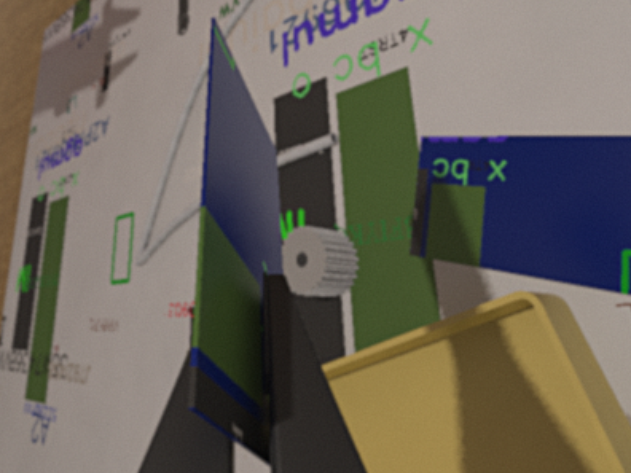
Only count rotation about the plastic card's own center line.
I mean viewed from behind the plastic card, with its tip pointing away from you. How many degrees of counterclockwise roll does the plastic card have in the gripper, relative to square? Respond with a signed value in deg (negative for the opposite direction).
18

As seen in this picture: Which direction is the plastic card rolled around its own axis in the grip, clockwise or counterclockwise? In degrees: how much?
Counterclockwise, 18°
